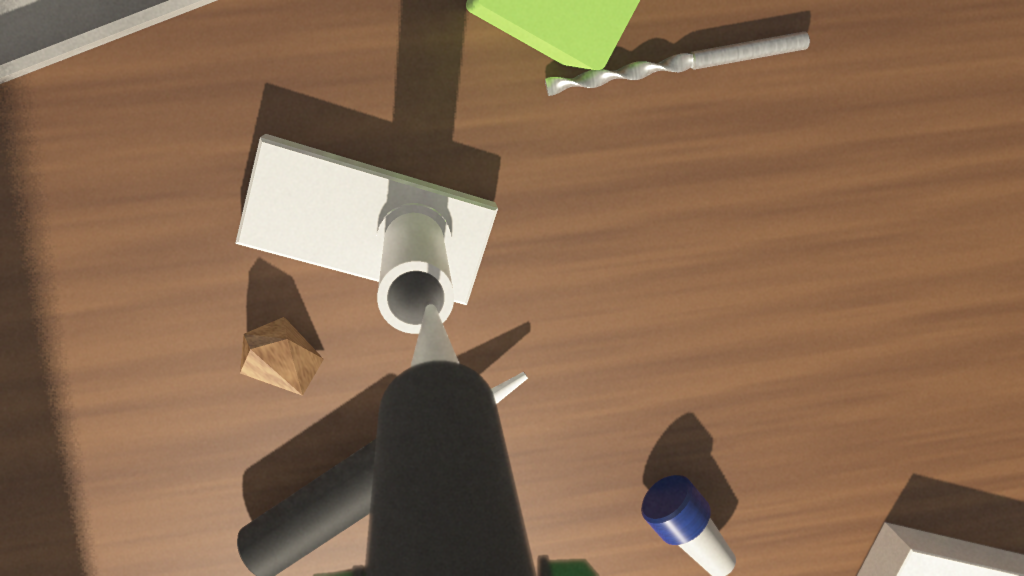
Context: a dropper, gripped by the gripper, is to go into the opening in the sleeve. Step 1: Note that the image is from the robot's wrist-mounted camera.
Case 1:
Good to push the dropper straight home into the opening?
Not yet. Shift the dropper 0.003 m left and 0.002 m to the near side. Then push it straight in.
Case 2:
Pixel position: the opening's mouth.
(415, 298)
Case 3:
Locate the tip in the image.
(430, 309)
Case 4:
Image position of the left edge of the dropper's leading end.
(425, 309)
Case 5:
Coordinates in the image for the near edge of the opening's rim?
(414, 270)
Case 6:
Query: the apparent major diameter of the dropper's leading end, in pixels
11
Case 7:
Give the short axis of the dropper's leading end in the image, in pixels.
10
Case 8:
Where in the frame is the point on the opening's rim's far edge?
(417, 324)
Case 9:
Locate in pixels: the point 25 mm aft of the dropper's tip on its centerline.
(434, 357)
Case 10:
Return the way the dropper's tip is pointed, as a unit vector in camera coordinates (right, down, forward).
[-0.12, -0.31, 0.94]
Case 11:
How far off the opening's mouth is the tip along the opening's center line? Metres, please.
0.002 m
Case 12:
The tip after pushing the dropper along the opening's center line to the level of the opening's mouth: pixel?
(430, 305)
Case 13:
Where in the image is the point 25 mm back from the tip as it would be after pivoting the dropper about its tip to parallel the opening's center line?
(434, 357)
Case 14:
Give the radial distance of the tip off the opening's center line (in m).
0.003
